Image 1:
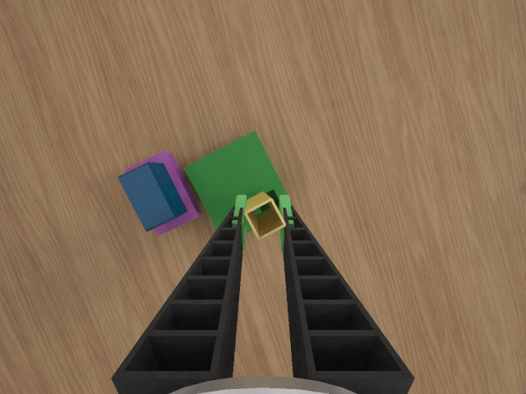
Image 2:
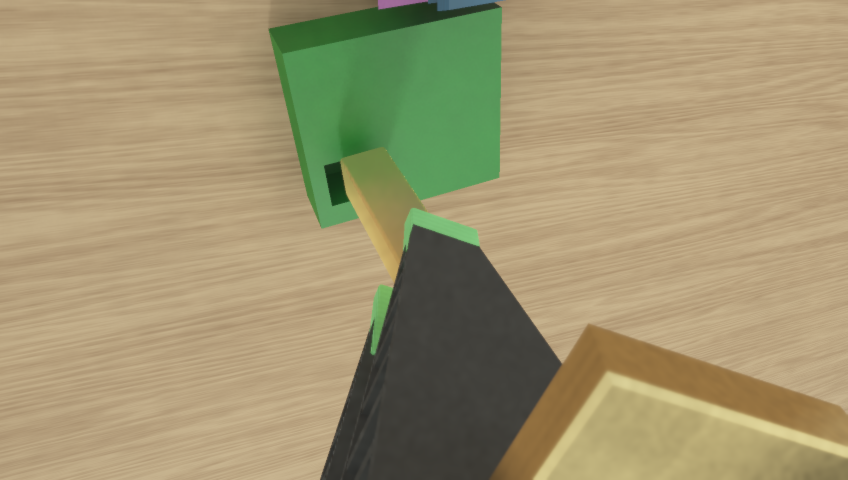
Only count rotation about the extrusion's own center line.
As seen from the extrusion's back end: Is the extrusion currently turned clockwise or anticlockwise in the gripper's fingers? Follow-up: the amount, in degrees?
anticlockwise, 28.0°
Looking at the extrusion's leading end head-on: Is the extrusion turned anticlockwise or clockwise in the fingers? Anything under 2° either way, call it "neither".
clockwise
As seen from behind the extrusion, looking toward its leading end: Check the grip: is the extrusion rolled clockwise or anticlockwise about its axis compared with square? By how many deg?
anticlockwise, 28.0°
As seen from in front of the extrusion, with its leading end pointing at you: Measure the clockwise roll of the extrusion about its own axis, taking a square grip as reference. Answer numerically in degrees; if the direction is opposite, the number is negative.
+28.0
